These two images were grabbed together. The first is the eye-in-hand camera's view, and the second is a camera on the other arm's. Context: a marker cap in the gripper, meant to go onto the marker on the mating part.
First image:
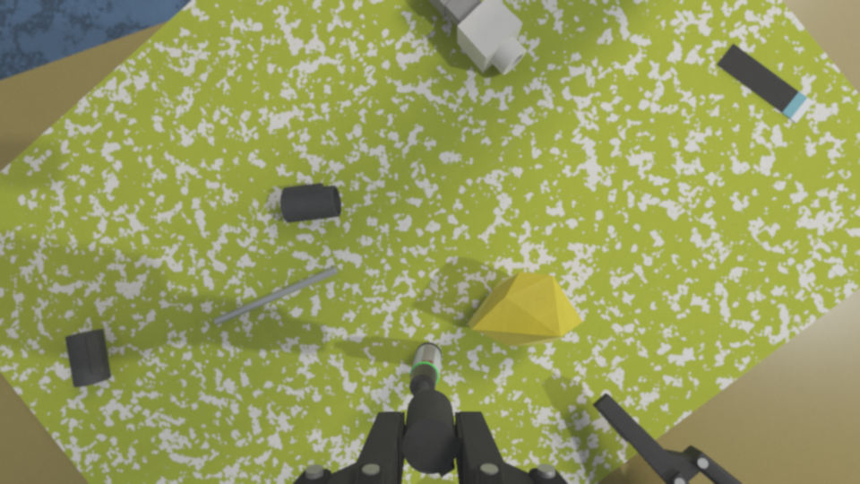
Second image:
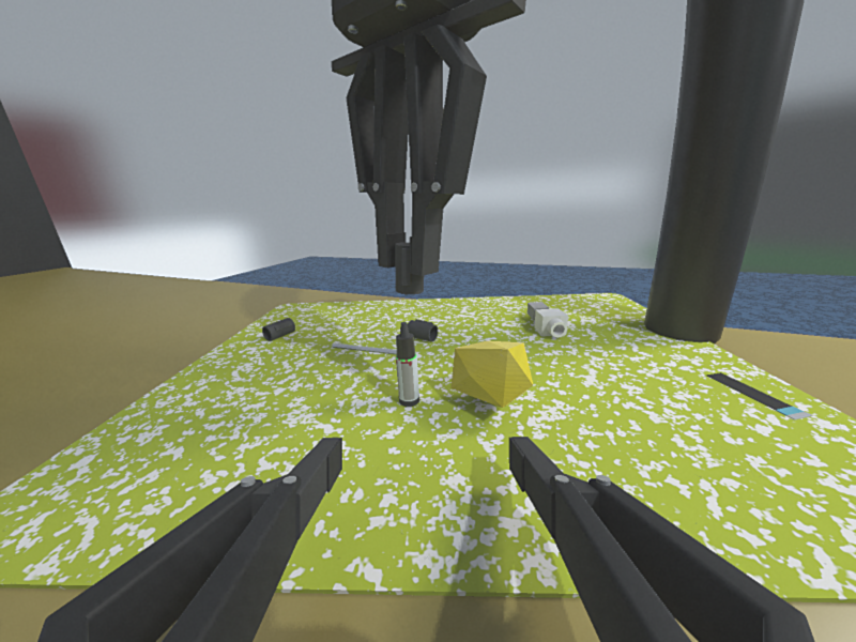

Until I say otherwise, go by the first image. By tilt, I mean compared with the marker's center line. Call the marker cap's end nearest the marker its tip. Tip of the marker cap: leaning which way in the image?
Left
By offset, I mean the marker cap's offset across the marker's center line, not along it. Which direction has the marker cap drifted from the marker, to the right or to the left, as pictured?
It has drifted to the right.
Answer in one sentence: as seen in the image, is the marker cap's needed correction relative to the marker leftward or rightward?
Its needed correction is leftward.
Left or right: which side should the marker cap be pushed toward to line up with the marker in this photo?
left
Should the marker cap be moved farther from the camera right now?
Yes
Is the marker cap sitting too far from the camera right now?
No
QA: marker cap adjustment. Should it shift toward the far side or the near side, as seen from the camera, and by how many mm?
Far side, 3.2 mm
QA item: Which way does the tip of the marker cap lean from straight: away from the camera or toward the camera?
The tip leans 3° away from the camera.
